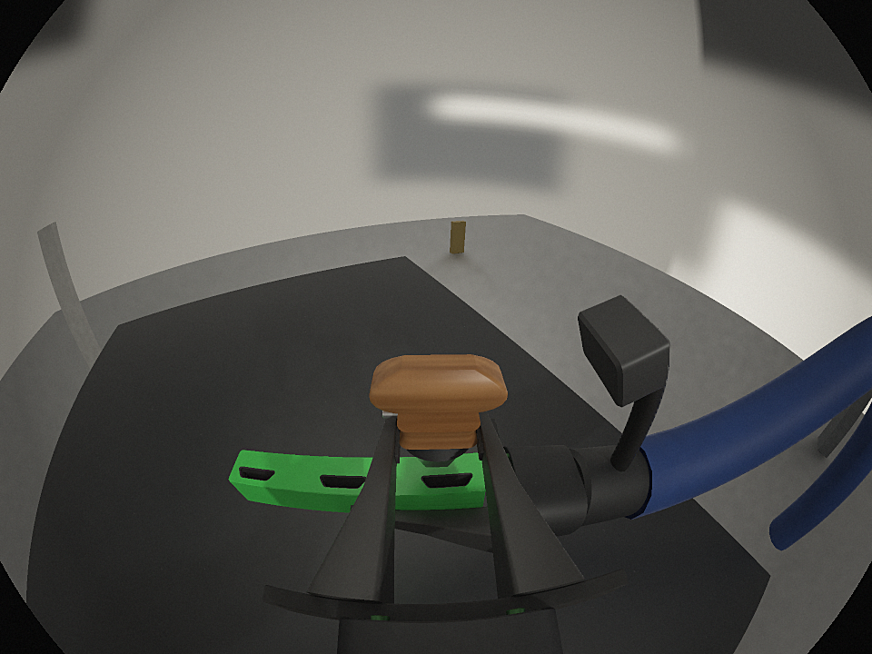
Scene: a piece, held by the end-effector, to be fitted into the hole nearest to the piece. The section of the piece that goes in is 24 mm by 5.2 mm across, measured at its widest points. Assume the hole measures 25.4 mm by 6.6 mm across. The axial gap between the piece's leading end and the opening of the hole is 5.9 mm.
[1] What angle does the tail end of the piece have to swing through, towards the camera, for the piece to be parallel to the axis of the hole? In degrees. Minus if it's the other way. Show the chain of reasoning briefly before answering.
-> Tip at [436, 464]
50 mm back along its center line: [438, 393]
If it were straight, that would be at [429, 396]
The difference has a component of 2.8 px further from the camera
At about 1.76 px/mm, that's 2.8 / 1.76 = 1.6 mm
Its tail end leans asin(1.6 / 50) = 2° that way, so its tip points nearer to the camera
=> 2
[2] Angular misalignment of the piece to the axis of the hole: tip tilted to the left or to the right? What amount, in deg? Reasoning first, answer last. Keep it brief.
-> Tip at [436, 464]
50 mm back along its center line: [438, 393]
If it were straight, that would be at [429, 396]
The difference has a component of 8.4 px to the right
At about 2.52 px/mm, that's 8.4 / 2.52 = 3.3 mm
Its tail end leans asin(3.3 / 50) = 4° that way, so its tip points to the left
=> left, 4°
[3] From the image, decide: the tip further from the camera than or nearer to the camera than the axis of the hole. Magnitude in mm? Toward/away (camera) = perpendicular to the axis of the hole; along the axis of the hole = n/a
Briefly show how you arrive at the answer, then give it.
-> Tip at [436, 464], hole at [447, 480]
Gap along the axis ≈ 5.9 mm
Pushed straight in, it lands at [437, 470]
Its miss has a component of 11.1 px further from the camera
Scale that way ≈ 1.61 px/mm
Offset = 11.1 / 1.61 = 6.9 mm
=> further, 6.9 mm
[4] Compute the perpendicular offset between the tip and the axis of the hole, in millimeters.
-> 8.3 mm
